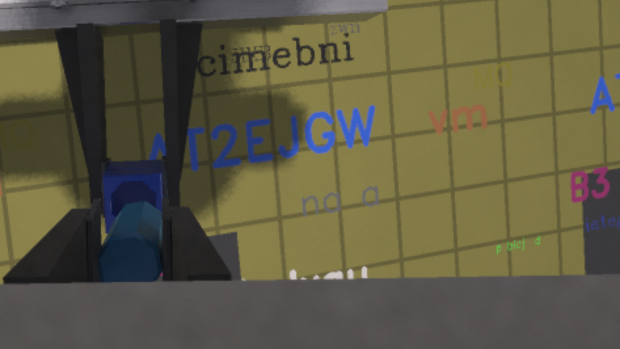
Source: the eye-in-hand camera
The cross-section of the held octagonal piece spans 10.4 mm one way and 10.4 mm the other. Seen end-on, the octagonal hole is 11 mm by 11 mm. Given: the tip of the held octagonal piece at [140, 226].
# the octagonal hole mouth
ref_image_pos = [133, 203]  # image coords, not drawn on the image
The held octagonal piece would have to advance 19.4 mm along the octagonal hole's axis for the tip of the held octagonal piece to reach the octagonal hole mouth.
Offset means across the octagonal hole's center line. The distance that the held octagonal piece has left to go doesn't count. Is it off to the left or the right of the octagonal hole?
right

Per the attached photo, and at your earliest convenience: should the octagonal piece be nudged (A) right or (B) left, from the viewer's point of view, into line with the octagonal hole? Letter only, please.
B

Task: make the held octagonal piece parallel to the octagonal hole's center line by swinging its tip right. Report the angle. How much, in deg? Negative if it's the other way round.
-2

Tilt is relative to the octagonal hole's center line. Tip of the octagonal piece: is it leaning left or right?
Right.

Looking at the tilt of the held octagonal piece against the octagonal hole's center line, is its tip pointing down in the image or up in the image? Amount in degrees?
down, 1 degree

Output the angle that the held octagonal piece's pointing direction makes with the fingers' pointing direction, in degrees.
4 degrees

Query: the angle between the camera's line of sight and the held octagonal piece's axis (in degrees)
14 degrees

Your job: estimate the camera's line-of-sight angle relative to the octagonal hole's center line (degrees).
13 degrees

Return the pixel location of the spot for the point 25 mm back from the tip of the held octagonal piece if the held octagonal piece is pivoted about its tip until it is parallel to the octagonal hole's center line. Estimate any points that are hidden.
[134, 264]

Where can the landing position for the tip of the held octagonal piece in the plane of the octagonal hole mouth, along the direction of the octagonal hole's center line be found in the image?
[143, 205]
